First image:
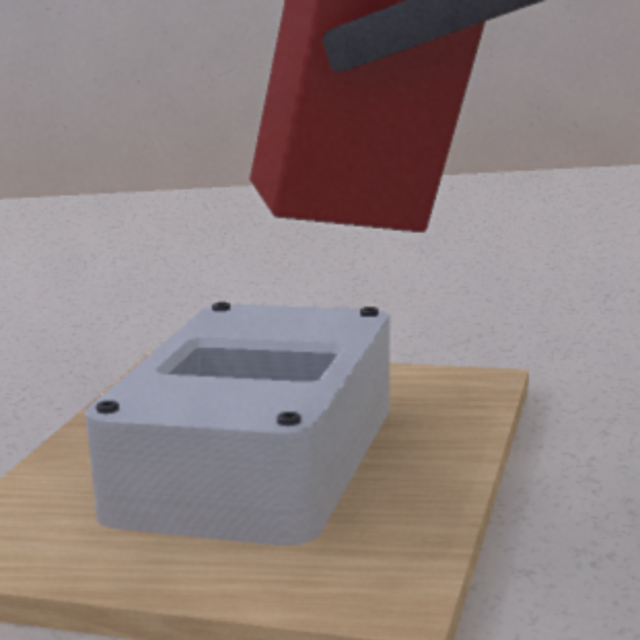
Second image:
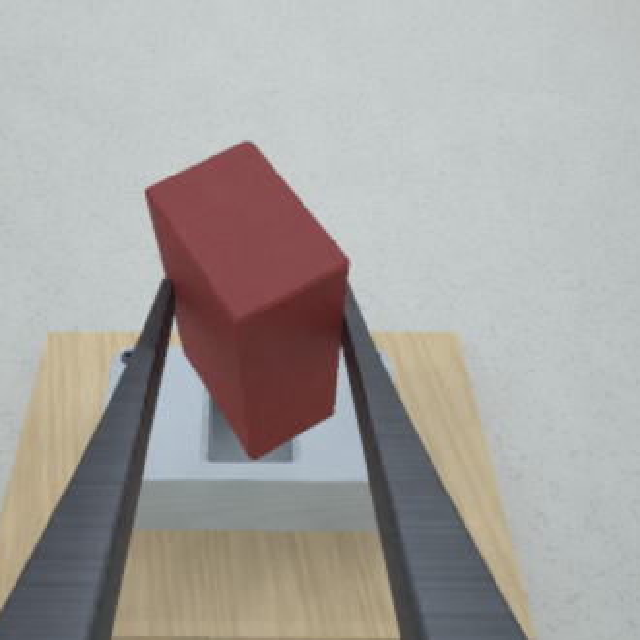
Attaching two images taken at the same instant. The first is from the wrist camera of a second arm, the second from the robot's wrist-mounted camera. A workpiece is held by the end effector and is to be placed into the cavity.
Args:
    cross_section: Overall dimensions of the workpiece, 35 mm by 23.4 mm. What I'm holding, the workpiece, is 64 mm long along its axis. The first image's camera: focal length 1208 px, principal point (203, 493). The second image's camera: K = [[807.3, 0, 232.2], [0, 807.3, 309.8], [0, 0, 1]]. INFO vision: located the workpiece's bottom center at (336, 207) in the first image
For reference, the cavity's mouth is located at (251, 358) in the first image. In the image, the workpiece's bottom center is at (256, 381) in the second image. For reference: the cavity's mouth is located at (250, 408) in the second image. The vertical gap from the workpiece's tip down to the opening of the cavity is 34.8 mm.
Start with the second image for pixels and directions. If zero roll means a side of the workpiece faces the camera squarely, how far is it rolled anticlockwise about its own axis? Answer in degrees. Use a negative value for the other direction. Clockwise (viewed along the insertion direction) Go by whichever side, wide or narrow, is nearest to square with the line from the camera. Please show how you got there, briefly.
Across its bottom, its midline runs from (217, 403) to (295, 360)
Square to the camera, that would run from (212, 385) to (301, 378)
So it's rolled about 27° anticlockwise
So: 27
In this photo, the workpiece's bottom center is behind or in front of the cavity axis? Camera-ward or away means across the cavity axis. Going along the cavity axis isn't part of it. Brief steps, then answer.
The second image: bottom at (256, 381), cavity at (250, 408)
The first image: bottom at (336, 207), cavity at (251, 358)
Let g be the gap along the axis, d the offset away from the second image's camera, and s the offset to the right in the second image
s ≈ 1.9 mm
In the second image it looks 6.5 mm out along the axis: 0.64 g + 0.77 d = 6.5
In the first image it looks 31.7 mm out along the axis: 0.95 g + 0.1 d + 0.3 s = 31.7
Solving: g = 34.9 mm, d = -20.6 mm
So: In front
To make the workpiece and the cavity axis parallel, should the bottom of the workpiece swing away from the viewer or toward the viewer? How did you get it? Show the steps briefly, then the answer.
If it were straight, the workpiece would be seen about 41° from end-on
It's seen about 26° from end-on
Its tail end leans 41 - 26 = 15° toward the viewer, so its bottom points away from the viewer
So: Toward
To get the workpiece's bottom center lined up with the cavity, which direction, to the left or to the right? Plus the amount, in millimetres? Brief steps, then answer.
Bottom at (256, 381), cavity at (250, 408)
Gap along the axis ≈ 34.8 mm
Pushed straight in, it lands at (256, 465)
Its miss has a component of 6.6 px to the right
Scale that way ≈ 3.51 px/mm
Offset = 6.6 / 3.51 = 1.9 mm
So: 1.9 mm left
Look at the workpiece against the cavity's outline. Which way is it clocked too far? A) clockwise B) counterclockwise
B
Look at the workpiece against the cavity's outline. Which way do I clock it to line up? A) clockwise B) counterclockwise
A
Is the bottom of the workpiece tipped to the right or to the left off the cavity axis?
Right
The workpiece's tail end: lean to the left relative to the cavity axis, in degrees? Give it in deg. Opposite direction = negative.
2
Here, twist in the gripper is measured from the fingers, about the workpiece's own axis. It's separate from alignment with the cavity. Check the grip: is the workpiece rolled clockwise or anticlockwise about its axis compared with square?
Anticlockwise
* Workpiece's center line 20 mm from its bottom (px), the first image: (357, 115)
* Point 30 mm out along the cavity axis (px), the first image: (245, 230)
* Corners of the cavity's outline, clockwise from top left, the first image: (161, 371), (196, 339), (338, 345), (312, 379)
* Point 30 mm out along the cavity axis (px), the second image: (249, 336)
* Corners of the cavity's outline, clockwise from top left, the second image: (211, 363), (289, 363), (293, 458), (206, 458)
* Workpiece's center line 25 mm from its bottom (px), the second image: (252, 331)
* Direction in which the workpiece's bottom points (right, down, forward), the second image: [0.06, 0.52, 0.85]
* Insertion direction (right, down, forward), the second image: [0.02, 0.73, 0.69]
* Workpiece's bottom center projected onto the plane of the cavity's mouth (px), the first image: (338, 359)
